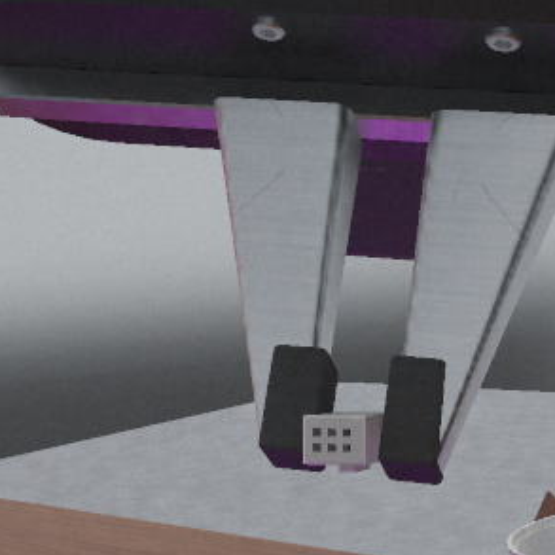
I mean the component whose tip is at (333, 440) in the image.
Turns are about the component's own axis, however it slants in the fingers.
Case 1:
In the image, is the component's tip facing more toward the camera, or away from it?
toward

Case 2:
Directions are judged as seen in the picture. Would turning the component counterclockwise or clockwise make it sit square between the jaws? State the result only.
clockwise

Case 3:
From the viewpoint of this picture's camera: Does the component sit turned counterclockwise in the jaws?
yes

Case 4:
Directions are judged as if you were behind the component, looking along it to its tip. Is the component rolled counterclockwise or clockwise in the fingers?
clockwise

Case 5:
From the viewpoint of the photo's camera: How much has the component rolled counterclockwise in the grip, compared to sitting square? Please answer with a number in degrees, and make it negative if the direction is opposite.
5
